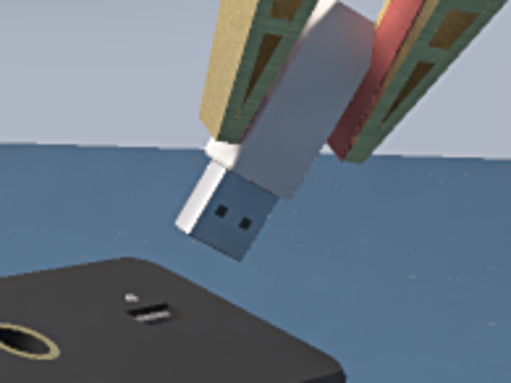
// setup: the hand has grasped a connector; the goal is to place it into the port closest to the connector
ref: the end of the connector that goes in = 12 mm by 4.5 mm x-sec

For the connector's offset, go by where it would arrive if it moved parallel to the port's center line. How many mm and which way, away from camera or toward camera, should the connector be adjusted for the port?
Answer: 2.0 mm away from the camera.
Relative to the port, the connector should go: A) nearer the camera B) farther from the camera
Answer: B
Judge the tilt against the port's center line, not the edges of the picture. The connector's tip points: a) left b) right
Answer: a
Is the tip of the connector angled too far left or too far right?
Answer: Too far left
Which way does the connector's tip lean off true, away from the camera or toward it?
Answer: Toward
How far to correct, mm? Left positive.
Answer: 3.8 mm
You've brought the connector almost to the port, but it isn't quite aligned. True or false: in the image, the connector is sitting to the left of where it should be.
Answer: False
